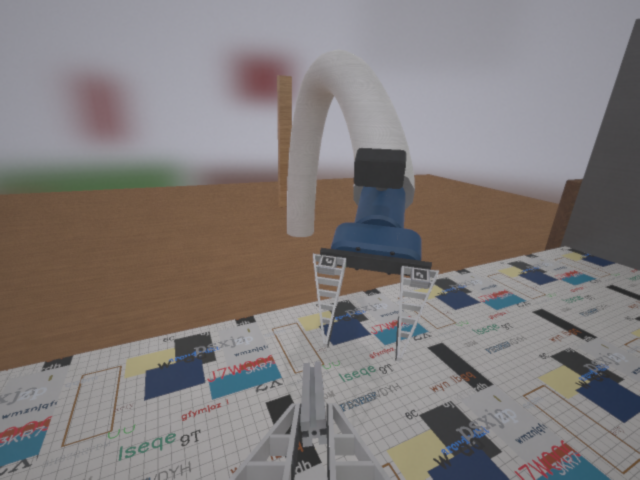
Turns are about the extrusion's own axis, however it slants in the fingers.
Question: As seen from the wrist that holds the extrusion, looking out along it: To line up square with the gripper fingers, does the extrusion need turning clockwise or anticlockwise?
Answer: clockwise

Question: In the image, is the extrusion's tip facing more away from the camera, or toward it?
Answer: away
